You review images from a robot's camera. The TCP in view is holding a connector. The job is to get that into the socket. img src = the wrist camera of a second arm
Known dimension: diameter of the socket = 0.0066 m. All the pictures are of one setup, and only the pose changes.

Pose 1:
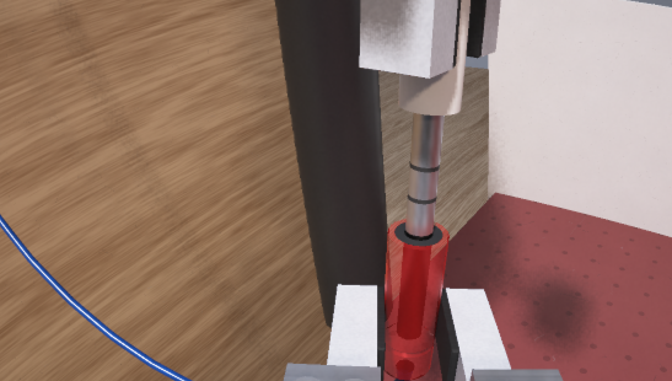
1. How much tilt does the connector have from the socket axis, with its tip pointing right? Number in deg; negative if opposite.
0

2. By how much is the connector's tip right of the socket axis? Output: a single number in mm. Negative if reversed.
0.0
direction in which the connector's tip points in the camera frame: [-0.02, 0.79, 0.61]
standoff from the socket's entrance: 0.1 mm

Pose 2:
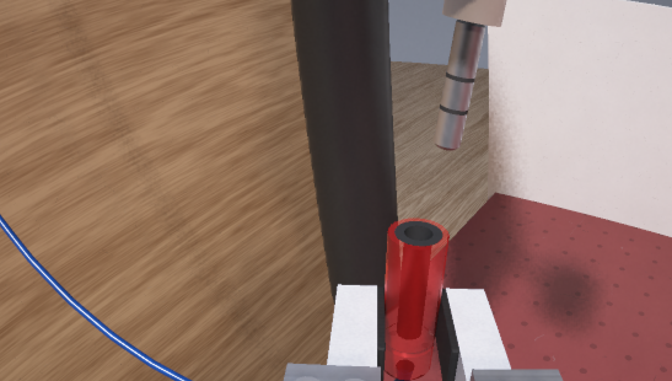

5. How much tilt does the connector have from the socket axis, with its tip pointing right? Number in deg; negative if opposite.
-6

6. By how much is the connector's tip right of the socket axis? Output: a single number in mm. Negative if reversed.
+4.3
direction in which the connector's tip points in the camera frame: [-0.12, 0.78, 0.62]
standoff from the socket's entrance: 17.7 mm

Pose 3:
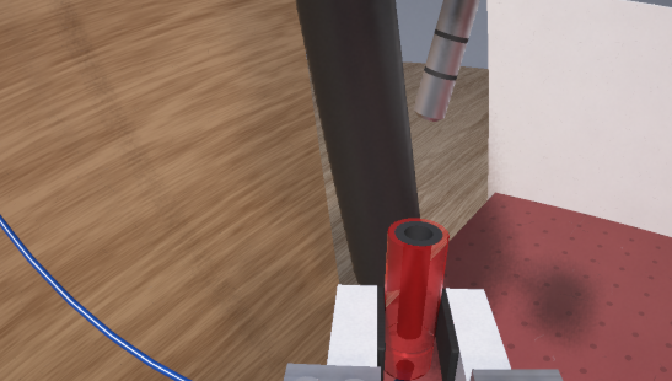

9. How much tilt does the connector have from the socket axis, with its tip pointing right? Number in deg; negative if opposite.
-11

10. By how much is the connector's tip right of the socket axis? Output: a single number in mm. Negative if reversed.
-0.2
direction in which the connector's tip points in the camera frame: [-0.21, 0.76, 0.61]
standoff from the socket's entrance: 28.9 mm

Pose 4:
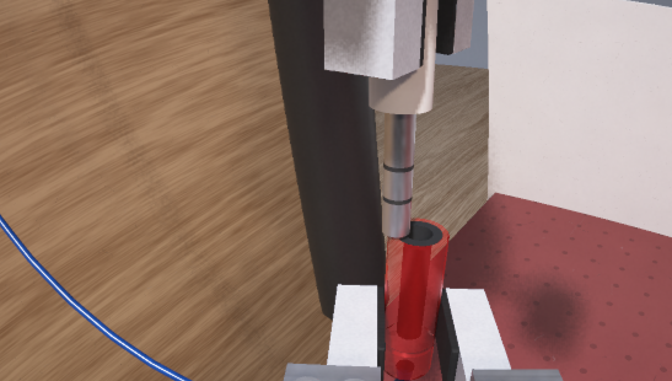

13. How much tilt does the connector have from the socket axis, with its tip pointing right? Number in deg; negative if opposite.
+1

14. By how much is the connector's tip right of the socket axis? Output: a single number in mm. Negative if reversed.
-5.2
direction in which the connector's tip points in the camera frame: [0.00, 0.80, 0.60]
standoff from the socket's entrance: 0.2 mm

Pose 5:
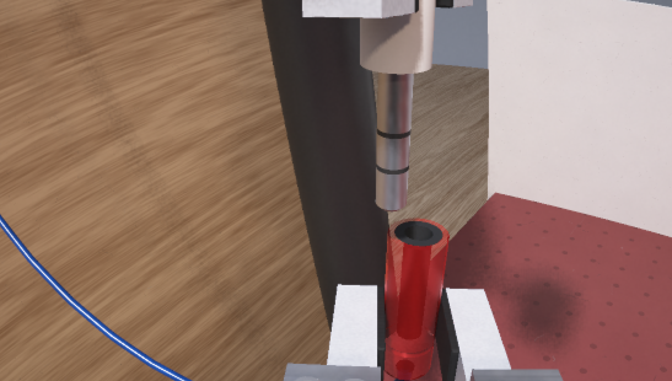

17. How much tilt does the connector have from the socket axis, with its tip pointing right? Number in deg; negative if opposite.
+1

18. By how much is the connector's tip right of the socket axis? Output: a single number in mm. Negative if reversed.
-6.4
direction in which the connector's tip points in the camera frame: [0.00, 0.74, 0.67]
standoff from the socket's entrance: 10.7 mm

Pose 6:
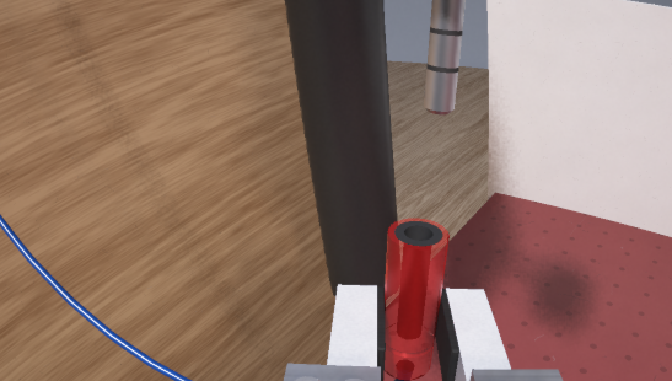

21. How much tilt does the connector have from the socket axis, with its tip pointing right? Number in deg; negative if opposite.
-1

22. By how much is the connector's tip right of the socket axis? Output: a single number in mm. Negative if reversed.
+1.9
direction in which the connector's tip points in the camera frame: [-0.04, 0.80, 0.59]
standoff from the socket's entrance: 28.6 mm

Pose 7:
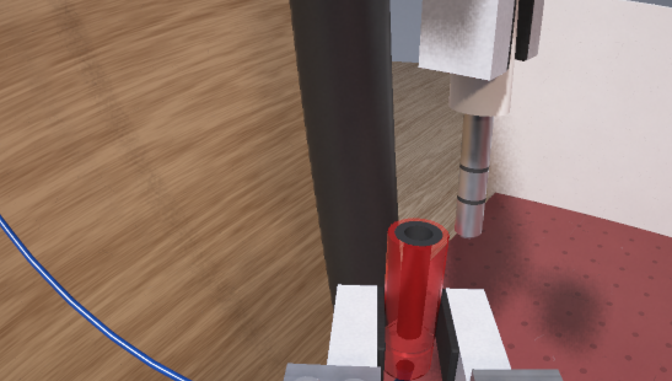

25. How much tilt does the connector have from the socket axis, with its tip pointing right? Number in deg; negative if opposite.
+2

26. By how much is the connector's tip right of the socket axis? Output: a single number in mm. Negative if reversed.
+11.2
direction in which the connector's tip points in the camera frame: [0.01, 0.81, 0.59]
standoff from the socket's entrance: 0.2 mm

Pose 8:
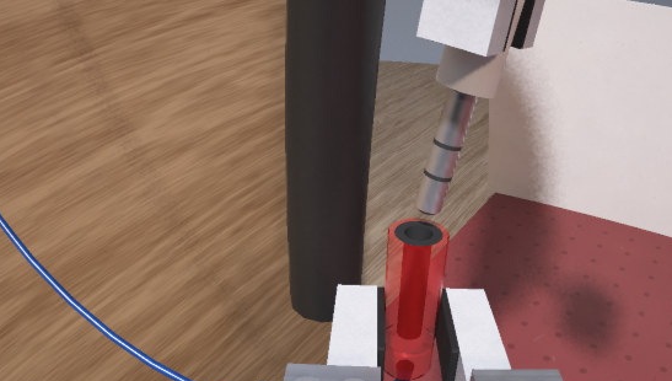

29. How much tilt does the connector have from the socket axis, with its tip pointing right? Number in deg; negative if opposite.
-11

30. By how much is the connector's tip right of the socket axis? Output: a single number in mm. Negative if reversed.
+1.3
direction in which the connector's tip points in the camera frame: [-0.21, 0.77, 0.60]
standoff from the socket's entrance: 4.4 mm
